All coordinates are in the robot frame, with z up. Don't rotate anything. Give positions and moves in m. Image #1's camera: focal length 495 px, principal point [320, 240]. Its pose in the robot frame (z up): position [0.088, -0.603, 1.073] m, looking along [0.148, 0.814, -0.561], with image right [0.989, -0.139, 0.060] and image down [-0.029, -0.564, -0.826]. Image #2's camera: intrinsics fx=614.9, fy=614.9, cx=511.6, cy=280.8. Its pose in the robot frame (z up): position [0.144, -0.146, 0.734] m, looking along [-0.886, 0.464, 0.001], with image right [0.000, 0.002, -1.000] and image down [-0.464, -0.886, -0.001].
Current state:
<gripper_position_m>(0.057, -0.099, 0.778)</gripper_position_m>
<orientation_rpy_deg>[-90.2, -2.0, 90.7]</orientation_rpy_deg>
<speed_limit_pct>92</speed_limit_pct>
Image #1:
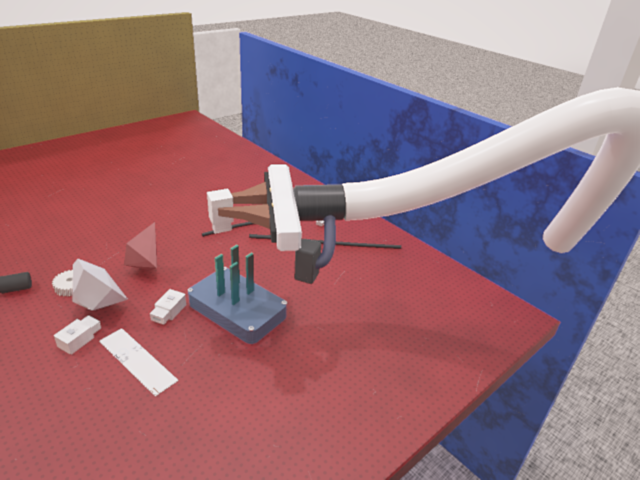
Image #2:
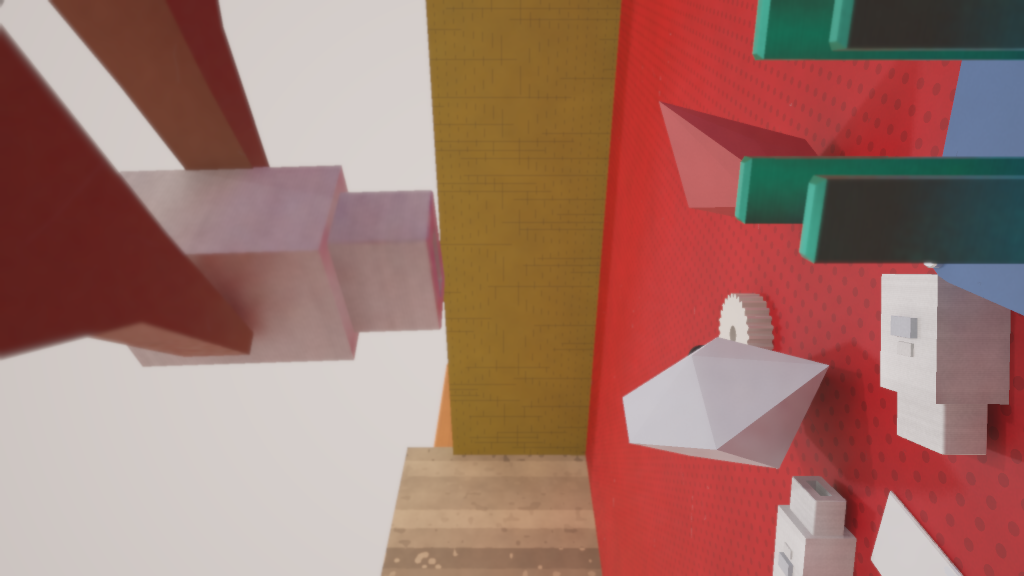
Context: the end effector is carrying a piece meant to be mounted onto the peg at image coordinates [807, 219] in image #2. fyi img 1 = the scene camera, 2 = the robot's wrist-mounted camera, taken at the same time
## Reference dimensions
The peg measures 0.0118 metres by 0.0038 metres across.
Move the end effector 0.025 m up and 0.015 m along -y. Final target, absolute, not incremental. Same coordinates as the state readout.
(0.057, -0.114, 0.803)
